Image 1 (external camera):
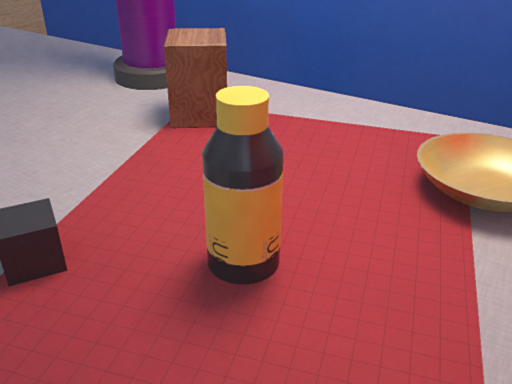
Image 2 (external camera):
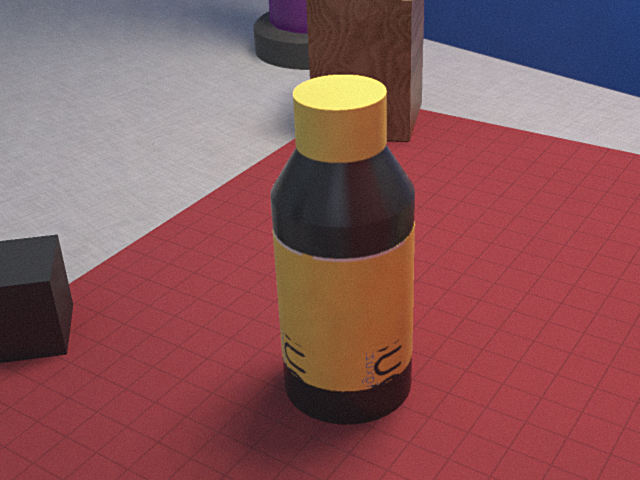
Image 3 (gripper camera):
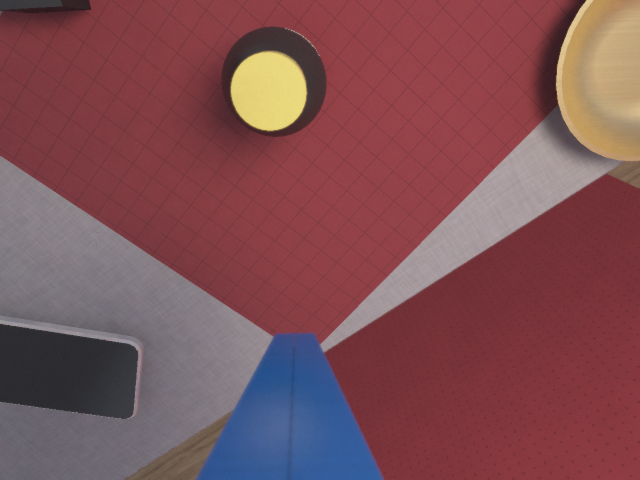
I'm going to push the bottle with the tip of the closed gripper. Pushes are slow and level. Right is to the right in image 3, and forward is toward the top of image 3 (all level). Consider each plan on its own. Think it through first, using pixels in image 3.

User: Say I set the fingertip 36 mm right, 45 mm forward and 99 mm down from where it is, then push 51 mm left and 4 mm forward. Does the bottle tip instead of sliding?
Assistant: Center of mass: (277, 78)
Path: (389, 98) to (260, 89)
The push is 103 mm up, and the edge of the base is 23 mm past the center of mass.
Tipping takes table friction over about 0.2, and most tables have more.
Answer: Yes.

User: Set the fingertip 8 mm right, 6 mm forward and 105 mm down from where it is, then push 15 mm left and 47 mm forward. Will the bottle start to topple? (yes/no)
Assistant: Center of mass: (277, 78)
Path: (318, 190) to (279, 77)
The push is 97 mm up, and the edge of the base is 23 mm past the center of mass.
Tipping takes table friction over about 0.2, and most tables have more.
Answer: yes
